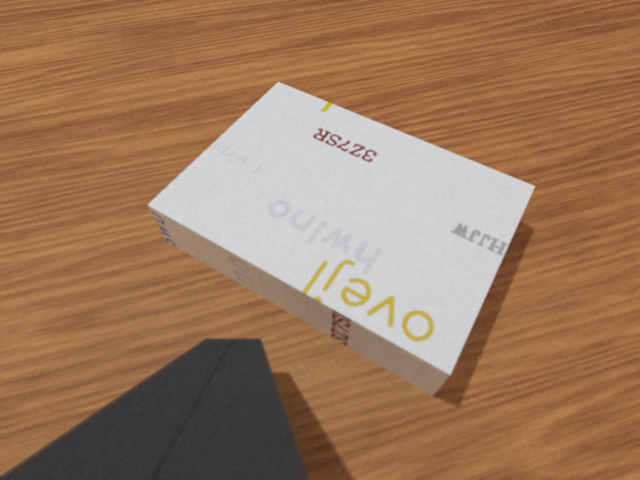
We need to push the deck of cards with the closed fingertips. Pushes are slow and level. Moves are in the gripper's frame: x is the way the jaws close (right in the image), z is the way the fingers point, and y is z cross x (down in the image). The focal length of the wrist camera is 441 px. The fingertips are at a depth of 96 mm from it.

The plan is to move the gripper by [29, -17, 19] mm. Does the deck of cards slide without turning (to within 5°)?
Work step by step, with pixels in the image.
The push goes from [236, 367] to [361, 268].
In the image, it goes mostly right.
The center of mass is at [343, 214].
The push's line passes below the center of mass.
Pushing right, below the center of mass, turns it counterclockwise.
Answer: No.
